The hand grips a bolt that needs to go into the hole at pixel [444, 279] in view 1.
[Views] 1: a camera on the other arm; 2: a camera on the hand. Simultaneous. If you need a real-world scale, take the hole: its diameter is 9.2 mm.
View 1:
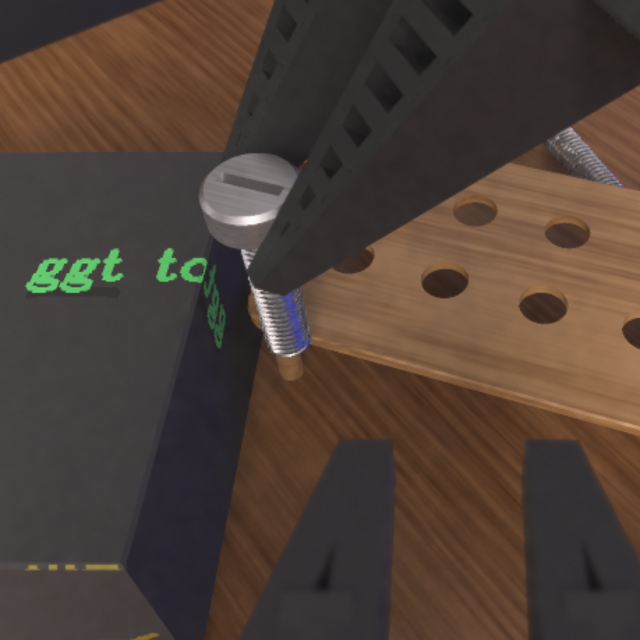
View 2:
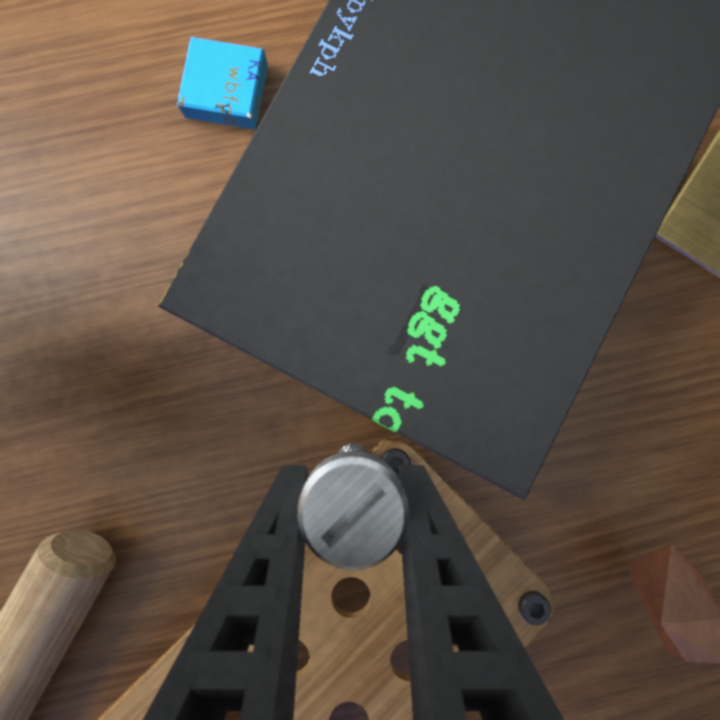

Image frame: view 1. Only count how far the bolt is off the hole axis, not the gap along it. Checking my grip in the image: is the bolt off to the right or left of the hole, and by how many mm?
Left, 30 mm

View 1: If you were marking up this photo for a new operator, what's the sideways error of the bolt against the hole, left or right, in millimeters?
Left, 30 mm

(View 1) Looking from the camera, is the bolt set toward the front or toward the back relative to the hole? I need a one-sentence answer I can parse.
It is set toward the front.

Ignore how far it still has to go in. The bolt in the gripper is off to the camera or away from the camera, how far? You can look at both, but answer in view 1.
To the camera, 9 mm.

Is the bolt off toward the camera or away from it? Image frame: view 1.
toward
